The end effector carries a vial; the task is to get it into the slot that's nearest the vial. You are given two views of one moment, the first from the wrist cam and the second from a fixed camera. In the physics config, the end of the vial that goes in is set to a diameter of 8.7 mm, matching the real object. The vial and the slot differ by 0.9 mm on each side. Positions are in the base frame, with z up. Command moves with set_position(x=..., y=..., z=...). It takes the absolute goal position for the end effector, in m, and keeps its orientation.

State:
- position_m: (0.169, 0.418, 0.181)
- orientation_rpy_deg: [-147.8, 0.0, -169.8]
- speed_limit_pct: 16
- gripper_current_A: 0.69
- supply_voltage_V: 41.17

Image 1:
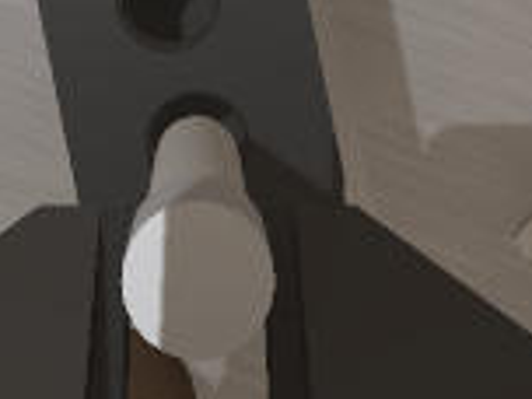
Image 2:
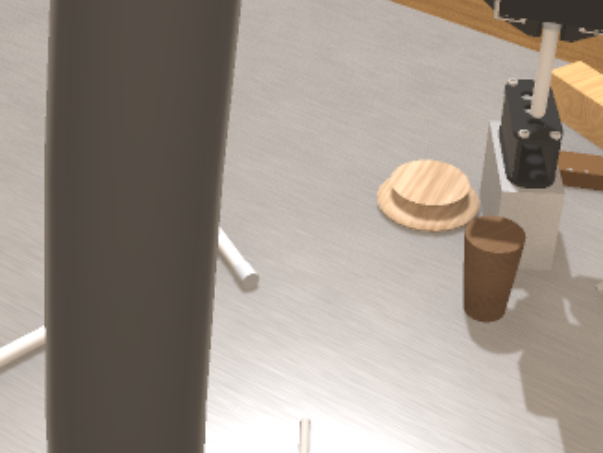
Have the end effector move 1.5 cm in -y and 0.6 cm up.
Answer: set_position(x=0.169, y=0.403, z=0.187)
